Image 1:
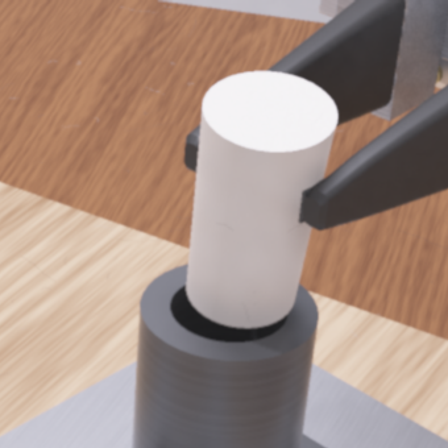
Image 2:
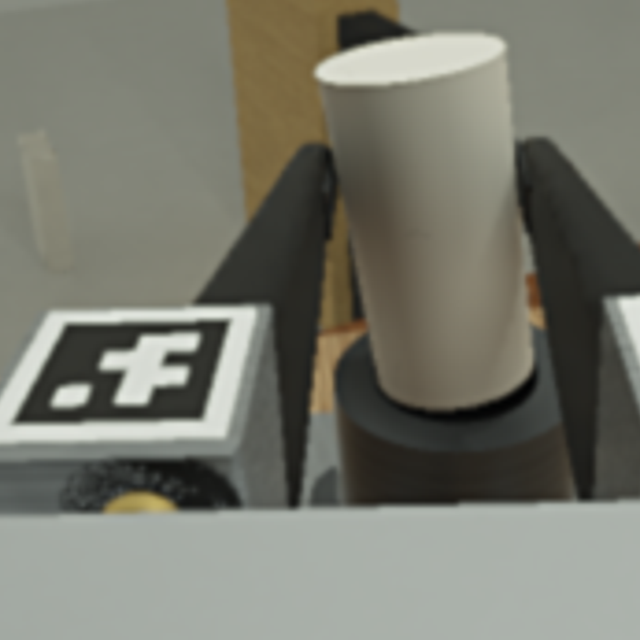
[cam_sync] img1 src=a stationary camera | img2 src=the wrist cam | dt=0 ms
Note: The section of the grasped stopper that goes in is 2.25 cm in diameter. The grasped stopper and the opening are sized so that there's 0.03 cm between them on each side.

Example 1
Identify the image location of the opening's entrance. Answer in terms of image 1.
[228, 308]
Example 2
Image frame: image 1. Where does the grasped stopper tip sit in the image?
[240, 290]
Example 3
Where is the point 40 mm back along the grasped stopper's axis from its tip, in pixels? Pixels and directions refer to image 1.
[266, 128]
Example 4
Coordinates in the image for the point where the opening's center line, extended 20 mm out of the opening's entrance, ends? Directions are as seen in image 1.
[237, 222]
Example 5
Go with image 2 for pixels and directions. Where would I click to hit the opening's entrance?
[456, 373]
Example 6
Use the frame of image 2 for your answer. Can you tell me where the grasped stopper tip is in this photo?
[455, 367]
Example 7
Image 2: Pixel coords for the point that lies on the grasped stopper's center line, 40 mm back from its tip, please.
[414, 87]
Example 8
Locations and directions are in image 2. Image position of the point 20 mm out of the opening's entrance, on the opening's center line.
[455, 247]
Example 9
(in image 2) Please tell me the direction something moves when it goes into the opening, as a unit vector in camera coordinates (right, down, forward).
[0.03, 0.93, 0.38]
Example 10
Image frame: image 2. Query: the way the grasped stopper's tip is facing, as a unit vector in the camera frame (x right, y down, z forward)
[0.14, 0.95, 0.29]
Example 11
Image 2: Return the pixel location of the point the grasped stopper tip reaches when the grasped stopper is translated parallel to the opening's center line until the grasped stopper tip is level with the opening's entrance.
[455, 385]
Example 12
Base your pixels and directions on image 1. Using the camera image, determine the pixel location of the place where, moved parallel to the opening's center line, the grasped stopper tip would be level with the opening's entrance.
[239, 303]
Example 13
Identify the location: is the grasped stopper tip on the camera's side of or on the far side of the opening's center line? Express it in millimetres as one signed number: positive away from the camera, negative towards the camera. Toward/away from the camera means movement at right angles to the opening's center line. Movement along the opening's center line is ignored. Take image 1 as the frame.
2.2
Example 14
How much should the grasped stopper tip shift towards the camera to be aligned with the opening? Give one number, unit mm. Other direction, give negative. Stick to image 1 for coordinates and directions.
2.2
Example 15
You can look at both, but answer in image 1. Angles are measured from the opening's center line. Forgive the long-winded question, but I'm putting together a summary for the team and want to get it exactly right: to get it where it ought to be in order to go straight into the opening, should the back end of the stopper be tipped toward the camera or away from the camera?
Away
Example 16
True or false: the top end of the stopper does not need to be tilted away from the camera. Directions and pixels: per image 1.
False
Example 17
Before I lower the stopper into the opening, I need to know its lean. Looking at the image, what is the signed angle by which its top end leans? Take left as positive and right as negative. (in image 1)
-2°
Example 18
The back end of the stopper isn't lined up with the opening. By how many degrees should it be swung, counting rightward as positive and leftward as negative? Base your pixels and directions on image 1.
-2°
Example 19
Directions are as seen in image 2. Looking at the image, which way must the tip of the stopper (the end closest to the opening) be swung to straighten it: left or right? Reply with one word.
left
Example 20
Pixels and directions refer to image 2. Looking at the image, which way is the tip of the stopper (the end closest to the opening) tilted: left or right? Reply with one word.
right
